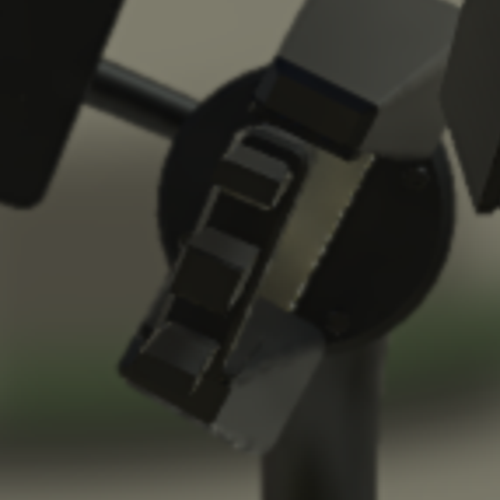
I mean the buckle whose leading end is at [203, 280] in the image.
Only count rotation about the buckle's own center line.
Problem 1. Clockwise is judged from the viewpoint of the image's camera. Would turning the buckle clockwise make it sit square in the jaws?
yes
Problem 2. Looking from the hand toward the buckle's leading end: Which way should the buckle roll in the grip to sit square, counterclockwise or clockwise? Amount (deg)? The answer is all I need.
4.1 degrees counterclockwise
